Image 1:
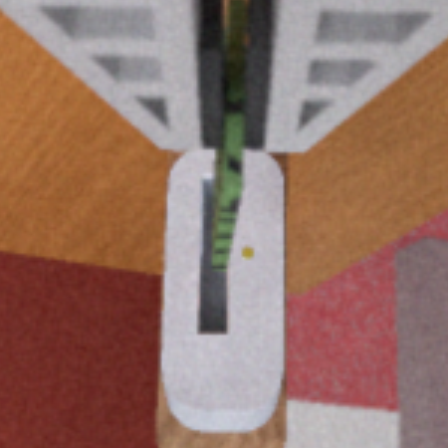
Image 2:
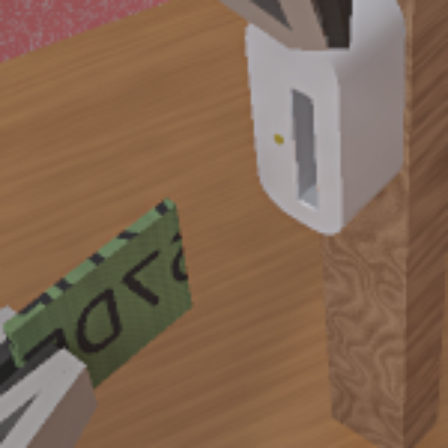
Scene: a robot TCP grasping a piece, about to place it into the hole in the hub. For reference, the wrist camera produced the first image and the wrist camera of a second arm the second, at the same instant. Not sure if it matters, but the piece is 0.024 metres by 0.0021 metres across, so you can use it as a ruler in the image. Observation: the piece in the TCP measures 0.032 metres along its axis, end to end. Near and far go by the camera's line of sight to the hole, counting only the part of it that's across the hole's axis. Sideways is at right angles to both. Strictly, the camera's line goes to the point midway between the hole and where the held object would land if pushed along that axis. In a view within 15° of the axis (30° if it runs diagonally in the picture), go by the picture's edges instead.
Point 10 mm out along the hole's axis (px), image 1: [214, 231]
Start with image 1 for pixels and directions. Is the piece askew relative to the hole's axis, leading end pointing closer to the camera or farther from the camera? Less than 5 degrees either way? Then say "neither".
neither
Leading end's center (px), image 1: [221, 188]
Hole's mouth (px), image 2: [304, 152]
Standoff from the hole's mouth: 28.7 mm
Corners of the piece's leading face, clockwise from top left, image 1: [215, 108], [230, 108], [226, 271], [211, 271]
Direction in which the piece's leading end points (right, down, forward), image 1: [-0.05, 0.29, 0.95]
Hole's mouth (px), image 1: [214, 252]
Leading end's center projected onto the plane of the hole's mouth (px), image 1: [221, 254]
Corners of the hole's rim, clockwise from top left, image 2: [290, 88], [311, 99], [317, 211], [297, 200]
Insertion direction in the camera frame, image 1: [0.01, 0.32, 0.95]
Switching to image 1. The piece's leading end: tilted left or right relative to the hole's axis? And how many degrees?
Left, 3 degrees
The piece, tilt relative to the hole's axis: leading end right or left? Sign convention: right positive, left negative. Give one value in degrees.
-3
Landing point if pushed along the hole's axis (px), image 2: [298, 147]
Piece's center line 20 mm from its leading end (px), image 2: [84, 331]
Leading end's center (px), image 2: [180, 254]
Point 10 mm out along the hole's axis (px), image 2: [264, 187]
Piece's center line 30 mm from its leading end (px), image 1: [234, 97]
